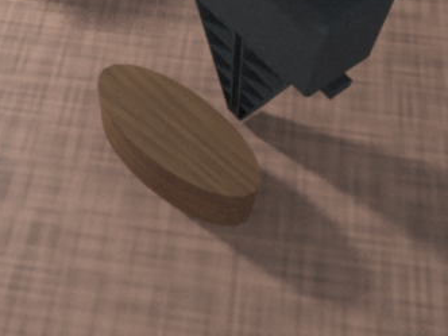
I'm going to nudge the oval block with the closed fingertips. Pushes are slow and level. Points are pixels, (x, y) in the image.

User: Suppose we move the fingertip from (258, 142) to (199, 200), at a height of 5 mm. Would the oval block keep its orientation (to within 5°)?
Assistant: No.
